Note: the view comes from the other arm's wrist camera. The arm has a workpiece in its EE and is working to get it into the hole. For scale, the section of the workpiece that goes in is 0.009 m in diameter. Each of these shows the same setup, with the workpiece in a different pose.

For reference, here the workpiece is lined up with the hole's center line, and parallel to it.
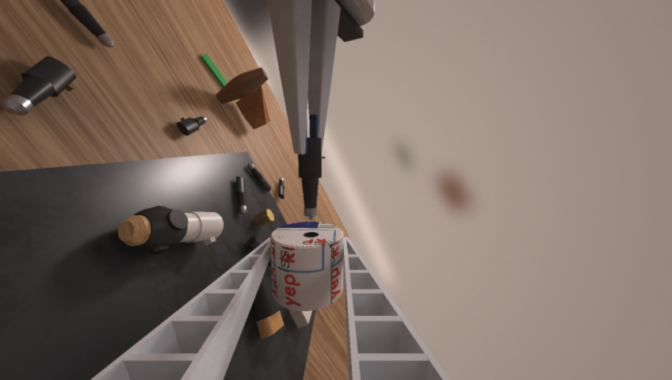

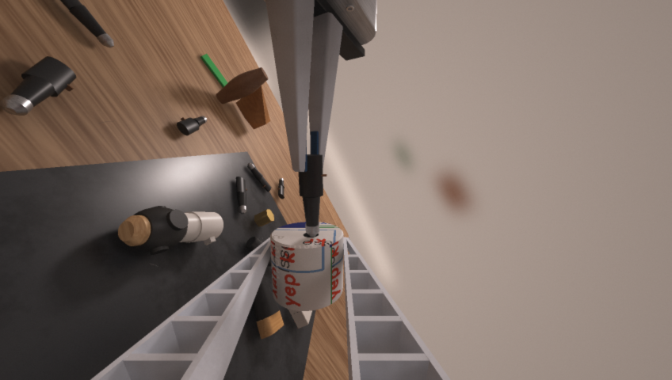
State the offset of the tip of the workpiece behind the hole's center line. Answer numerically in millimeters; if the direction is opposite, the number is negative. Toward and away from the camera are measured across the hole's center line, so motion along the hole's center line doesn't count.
-3.7
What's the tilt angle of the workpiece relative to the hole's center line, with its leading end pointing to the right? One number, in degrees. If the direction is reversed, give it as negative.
1
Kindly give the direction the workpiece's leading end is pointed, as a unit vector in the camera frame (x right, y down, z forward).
[0.00, 0.96, 0.27]

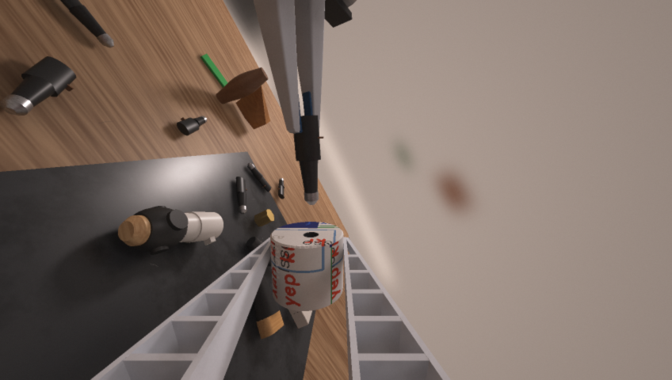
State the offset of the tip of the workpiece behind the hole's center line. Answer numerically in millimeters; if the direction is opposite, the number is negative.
-7.0
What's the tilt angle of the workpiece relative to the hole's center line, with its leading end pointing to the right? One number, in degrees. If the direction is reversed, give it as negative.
4
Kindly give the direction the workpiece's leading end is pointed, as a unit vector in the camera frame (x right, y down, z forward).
[0.05, 0.96, 0.27]

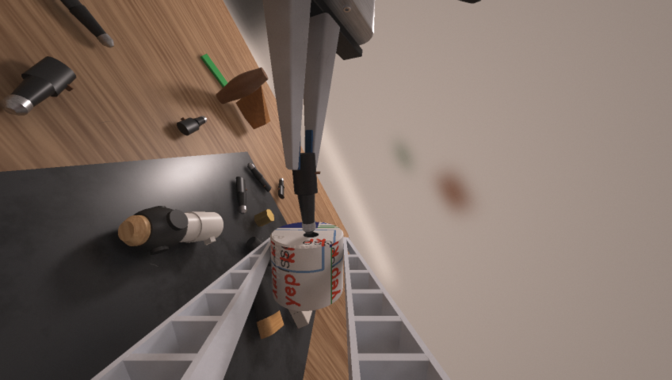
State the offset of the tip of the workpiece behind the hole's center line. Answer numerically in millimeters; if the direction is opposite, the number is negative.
-1.2
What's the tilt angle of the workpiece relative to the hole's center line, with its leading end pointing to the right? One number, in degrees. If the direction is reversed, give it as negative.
3
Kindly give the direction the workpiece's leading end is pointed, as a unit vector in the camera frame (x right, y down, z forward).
[0.05, 0.96, 0.26]

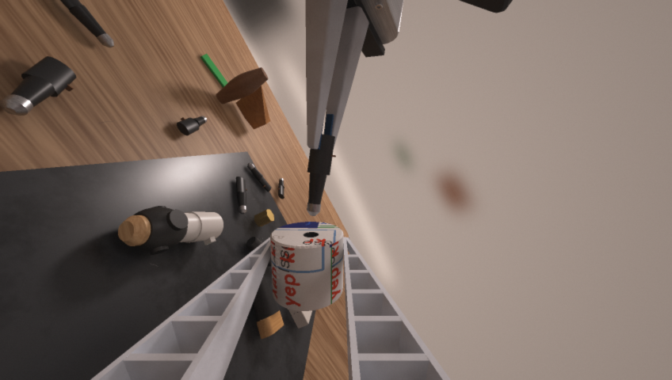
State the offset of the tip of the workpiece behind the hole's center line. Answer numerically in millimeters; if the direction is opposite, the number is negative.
-0.9
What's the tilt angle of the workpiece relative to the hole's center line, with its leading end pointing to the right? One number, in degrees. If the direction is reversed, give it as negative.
-8
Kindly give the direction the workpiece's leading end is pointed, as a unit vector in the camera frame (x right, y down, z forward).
[-0.14, 0.99, 0.08]

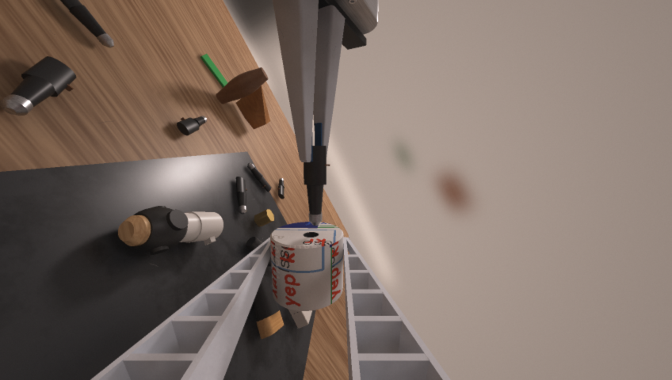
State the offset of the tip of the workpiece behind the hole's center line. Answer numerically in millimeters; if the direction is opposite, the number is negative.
2.0
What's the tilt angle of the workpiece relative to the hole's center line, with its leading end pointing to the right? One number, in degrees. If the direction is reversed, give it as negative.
0
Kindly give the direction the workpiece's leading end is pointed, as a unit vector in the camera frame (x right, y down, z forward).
[0.00, 0.99, 0.17]

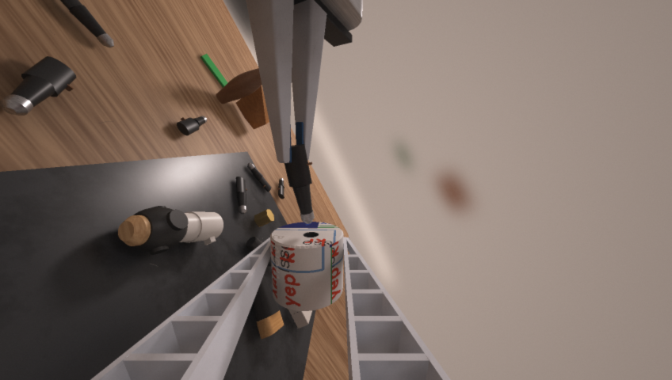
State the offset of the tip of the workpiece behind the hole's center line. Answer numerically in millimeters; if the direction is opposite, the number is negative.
4.4
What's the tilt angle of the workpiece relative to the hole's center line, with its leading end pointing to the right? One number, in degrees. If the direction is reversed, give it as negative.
10
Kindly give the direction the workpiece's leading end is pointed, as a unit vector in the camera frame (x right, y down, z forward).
[0.15, 0.93, 0.33]

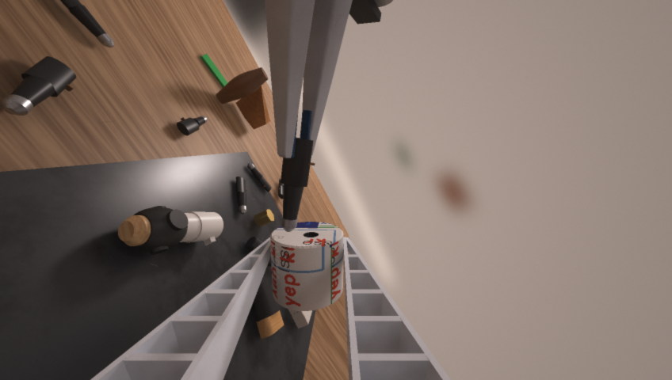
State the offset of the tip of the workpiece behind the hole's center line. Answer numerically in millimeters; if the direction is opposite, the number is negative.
-18.6
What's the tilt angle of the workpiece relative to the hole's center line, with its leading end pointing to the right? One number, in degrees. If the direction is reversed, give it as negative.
-8
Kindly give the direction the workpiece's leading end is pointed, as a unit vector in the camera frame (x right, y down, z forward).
[-0.16, 0.96, 0.23]
